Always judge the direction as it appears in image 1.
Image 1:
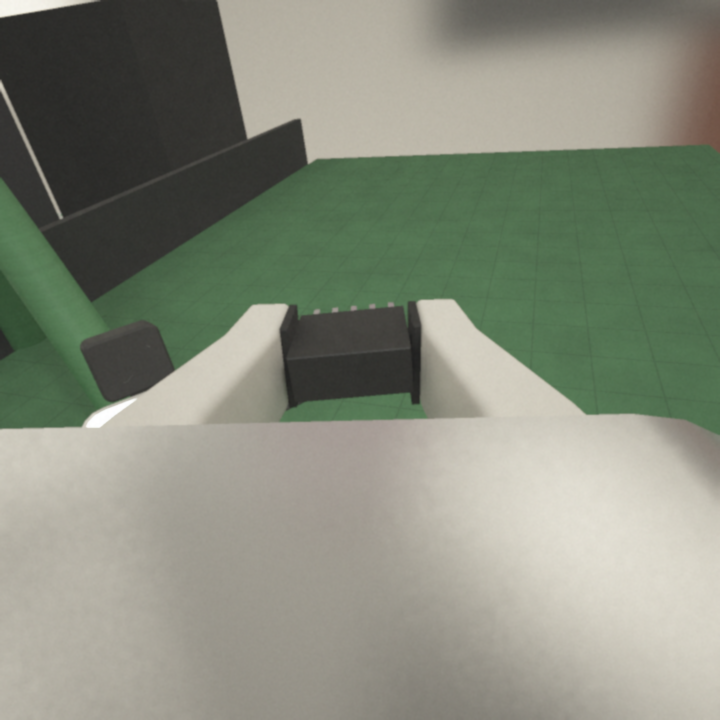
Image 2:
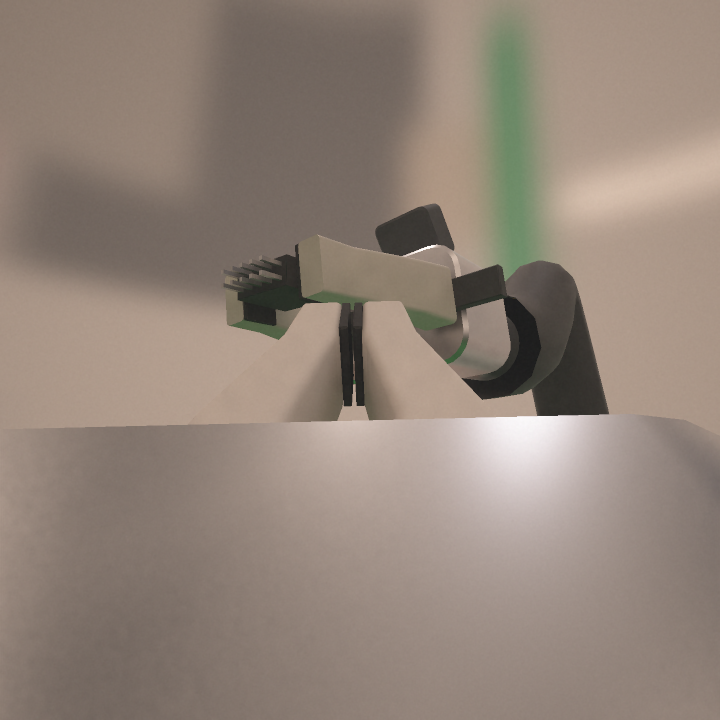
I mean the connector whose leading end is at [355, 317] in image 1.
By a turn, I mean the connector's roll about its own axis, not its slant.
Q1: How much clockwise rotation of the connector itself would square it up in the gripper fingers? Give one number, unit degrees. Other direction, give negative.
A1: 4
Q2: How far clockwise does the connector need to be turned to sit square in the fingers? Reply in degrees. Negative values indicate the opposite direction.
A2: 4
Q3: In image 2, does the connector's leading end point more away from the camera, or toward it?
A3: Toward
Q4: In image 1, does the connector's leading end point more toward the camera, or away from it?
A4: Away
